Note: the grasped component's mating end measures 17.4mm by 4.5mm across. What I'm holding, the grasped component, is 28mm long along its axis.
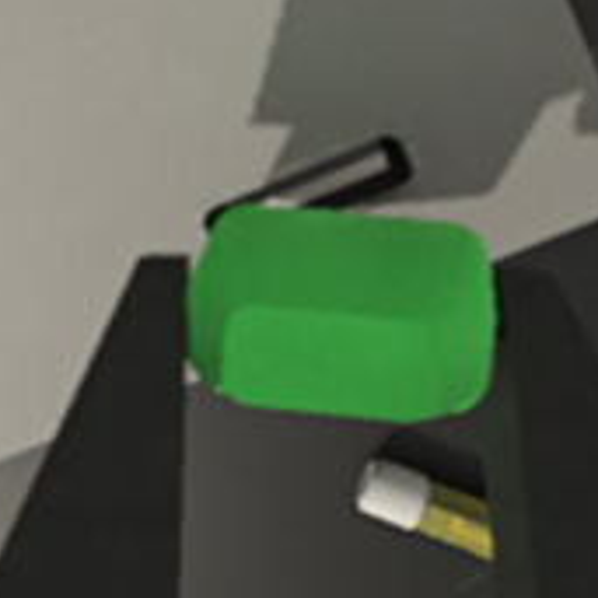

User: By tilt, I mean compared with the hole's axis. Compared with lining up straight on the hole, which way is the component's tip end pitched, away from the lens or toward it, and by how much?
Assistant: Away from the lens, 11°

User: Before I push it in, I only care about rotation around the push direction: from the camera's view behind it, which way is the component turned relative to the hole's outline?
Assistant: Clockwise

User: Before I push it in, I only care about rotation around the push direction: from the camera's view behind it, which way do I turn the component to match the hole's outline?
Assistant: Counterclockwise

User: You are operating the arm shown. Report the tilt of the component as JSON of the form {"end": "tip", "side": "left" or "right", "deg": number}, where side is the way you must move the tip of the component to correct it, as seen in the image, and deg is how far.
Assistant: {"end": "tip", "side": "left", "deg": 6}

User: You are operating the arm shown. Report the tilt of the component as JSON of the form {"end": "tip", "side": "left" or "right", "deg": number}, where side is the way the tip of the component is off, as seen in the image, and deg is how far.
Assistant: {"end": "tip", "side": "right", "deg": 6}

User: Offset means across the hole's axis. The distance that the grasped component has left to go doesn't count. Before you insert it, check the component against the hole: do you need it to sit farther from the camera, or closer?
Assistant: Closer

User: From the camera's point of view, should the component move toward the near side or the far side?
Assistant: Toward the near side.

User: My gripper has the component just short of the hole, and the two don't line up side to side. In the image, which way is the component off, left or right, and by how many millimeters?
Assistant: Right, 3.2 mm
